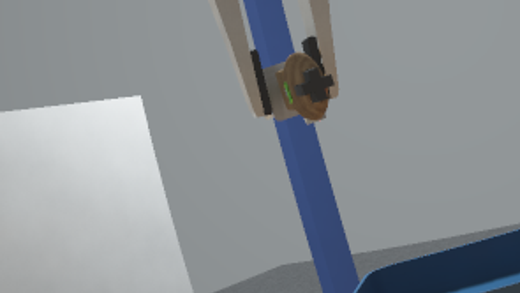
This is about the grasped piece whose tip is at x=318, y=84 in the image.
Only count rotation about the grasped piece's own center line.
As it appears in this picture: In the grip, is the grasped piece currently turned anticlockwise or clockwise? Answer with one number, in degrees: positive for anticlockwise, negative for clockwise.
5
